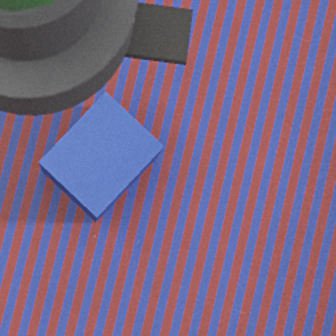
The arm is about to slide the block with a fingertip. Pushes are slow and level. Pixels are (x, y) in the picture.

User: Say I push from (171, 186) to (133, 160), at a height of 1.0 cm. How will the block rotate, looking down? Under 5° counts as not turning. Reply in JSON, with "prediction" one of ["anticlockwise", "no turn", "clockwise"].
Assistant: {"prediction": "anticlockwise"}

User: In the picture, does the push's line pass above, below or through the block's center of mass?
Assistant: Above it

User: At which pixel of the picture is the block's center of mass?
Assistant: (100, 159)

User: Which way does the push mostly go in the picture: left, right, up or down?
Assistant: left
